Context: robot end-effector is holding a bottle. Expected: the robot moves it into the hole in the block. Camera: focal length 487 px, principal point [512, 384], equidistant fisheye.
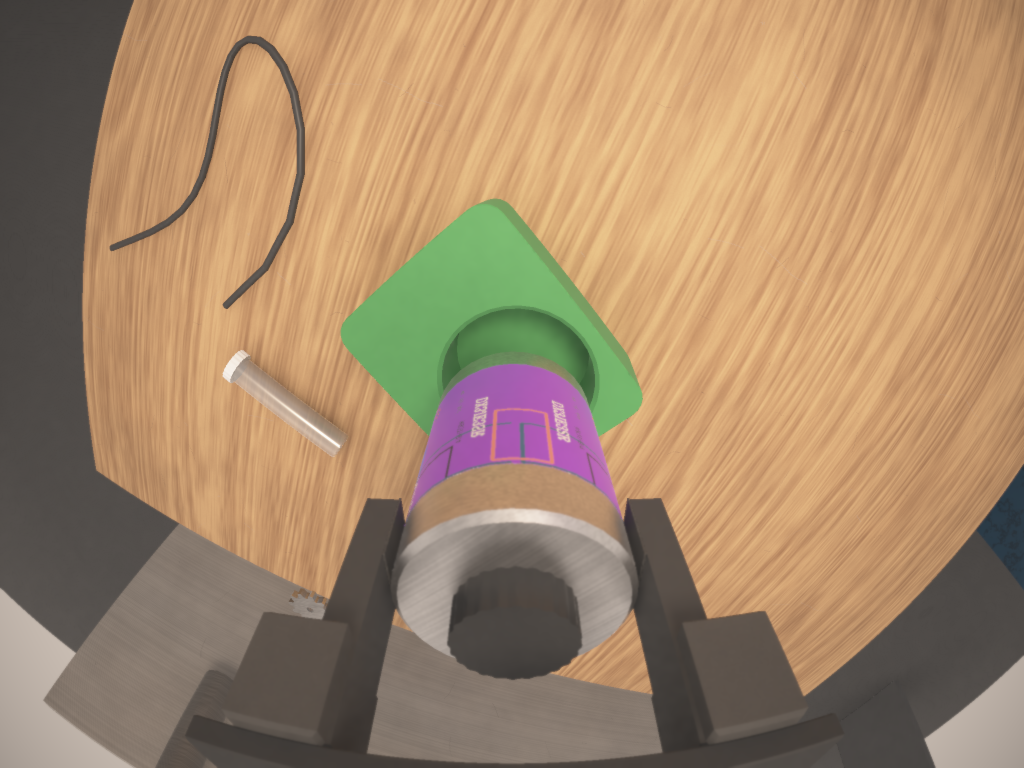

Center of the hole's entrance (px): [517, 385]
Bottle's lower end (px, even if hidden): [513, 421]
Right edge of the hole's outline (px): [593, 397]
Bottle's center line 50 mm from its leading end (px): [514, 495]
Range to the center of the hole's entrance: 22.6 cm
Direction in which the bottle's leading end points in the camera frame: [0.00, -0.42, 0.91]
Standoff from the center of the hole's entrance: 29 mm
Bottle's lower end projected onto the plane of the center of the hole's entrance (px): [518, 391]
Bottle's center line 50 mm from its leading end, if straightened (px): [501, 495]
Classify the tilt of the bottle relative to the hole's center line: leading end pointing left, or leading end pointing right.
Left
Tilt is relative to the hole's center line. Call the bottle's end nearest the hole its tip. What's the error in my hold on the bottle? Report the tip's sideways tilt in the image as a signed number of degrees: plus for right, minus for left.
-4.6°
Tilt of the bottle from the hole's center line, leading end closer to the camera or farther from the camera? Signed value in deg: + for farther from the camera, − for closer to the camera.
0.8
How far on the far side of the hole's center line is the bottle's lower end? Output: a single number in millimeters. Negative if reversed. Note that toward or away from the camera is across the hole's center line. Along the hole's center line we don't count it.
3
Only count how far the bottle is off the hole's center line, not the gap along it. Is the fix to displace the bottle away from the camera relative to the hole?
No
